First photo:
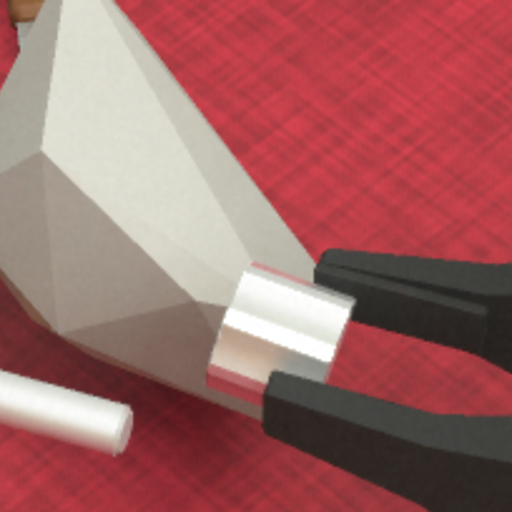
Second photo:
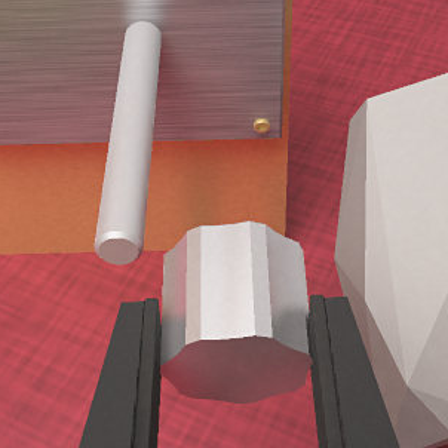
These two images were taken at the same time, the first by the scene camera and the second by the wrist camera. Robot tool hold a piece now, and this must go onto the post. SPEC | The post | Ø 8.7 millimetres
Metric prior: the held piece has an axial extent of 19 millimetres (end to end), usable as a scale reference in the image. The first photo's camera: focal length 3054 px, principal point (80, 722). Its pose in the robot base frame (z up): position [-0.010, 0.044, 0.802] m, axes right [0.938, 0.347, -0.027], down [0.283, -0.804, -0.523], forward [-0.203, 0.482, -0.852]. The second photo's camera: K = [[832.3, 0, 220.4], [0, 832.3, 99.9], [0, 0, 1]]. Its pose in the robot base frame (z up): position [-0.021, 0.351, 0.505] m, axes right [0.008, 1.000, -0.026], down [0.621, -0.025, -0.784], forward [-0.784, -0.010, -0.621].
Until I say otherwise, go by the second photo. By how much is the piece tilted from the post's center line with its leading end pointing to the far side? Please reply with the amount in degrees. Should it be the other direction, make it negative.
-9
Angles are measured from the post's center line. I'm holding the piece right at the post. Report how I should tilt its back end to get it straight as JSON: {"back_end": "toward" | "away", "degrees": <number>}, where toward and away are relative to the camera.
{"back_end": "toward", "degrees": 9}
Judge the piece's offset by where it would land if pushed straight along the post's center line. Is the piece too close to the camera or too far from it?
Too close
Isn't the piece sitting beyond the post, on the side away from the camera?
No
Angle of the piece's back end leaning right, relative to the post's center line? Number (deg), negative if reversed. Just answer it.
1
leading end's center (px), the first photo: (227, 322)
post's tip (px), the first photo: (126, 432)
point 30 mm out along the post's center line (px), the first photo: (297, 480)
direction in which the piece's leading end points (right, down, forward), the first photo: [-0.93, -0.35, 0.07]
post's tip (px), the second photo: (118, 251)
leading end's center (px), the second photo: (233, 259)
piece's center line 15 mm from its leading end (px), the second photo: (236, 347)
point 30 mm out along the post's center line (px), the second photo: (100, 405)
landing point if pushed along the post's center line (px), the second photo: (232, 210)
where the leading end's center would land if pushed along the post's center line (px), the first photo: (166, 305)
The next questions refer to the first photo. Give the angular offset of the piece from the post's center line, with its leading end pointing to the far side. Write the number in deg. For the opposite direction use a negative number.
-7
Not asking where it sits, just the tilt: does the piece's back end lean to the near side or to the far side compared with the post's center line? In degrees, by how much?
far side, 7°
